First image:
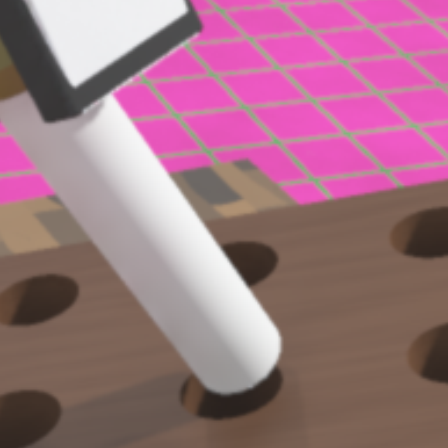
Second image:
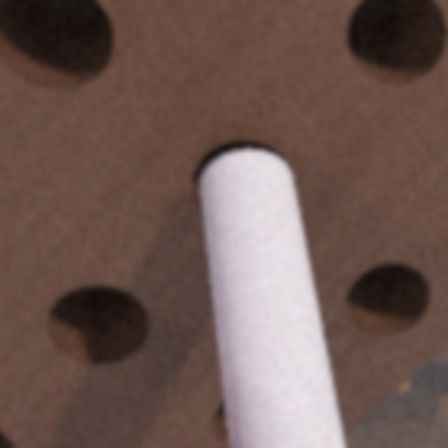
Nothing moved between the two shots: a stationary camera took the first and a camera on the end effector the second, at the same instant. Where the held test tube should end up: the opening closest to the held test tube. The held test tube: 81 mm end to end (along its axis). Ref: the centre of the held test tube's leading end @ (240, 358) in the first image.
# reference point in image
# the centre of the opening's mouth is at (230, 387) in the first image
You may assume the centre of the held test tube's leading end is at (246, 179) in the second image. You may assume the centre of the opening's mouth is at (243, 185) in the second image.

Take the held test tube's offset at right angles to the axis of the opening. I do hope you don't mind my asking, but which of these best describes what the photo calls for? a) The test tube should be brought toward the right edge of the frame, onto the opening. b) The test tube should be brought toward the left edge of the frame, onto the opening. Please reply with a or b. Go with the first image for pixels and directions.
b

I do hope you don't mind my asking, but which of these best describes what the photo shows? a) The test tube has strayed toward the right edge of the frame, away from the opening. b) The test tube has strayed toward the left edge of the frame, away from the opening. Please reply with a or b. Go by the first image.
a

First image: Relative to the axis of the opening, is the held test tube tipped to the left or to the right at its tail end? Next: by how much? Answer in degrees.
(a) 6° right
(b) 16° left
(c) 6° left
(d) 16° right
b

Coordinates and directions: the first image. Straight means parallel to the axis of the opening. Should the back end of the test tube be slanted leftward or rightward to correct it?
It should be slanted rightward.

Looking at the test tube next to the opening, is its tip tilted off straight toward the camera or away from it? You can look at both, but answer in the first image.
Its tip is tilted off away from the camera.

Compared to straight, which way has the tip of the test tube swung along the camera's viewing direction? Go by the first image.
Away from the camera

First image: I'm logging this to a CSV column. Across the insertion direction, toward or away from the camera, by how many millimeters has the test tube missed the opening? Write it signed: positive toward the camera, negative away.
-1.6

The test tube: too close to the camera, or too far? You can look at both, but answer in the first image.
Too far
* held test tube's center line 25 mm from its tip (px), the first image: (175, 270)
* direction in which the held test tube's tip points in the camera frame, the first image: [0.47, 0.62, 0.63]
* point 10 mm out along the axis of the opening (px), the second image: (247, 210)
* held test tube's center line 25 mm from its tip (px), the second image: (263, 292)
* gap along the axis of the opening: 4.2 mm
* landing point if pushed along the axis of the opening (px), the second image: (244, 169)
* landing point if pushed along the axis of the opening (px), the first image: (245, 377)

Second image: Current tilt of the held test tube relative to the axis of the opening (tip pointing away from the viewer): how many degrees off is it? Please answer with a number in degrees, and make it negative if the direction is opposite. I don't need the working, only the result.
-21

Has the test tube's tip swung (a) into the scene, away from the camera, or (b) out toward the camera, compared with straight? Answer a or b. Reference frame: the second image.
b
